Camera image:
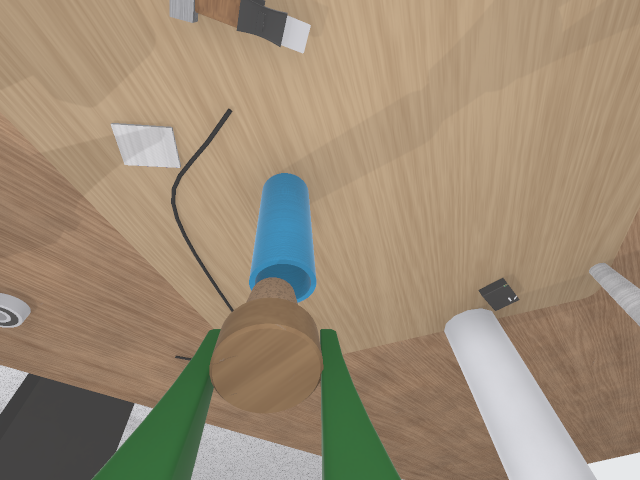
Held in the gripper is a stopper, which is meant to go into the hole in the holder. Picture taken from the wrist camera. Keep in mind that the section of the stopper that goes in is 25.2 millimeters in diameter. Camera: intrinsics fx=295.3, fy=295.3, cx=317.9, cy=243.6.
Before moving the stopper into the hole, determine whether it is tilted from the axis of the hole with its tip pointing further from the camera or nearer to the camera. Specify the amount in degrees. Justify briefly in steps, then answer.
If it were straight, the stopper would be seen about 50° from end-on
It's seen about 30° from end-on
Its tail end leans 50 - 30 = 20° nearer to the camera, so its tip points further from the camera
Answer: further, 20°

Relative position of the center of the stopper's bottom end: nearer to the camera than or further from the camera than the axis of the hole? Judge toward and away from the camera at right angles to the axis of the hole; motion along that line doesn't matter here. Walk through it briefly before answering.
Tip at [272, 297], hole at [283, 284]
Gap along the axis ≈ 5.6 mm
Pushed straight in, it lands at [273, 288]
Its miss has a component of 4.3 px further from the camera
Scale that way ≈ 1.44 px/mm
Offset = 4.3 / 1.44 = 3.0 mm
Answer: further

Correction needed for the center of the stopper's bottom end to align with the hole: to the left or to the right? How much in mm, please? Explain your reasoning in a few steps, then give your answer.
Tip at [272, 297], hole at [283, 284]
Gap along the axis ≈ 5.6 mm
Pushed straight in, it lands at [273, 288]
Its miss has a component of 9.5 px to the left
Scale that way ≈ 2.15 px/mm
Offset = 9.5 / 2.15 = 4.4 mm
Answer: right, 4.4 mm
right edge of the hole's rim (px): [310, 284]
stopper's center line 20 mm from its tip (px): [271, 323]
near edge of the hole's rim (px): [284, 263]
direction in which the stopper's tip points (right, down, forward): [-0.11, -0.35, 0.93]
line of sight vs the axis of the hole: 48°
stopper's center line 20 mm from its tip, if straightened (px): [270, 335]
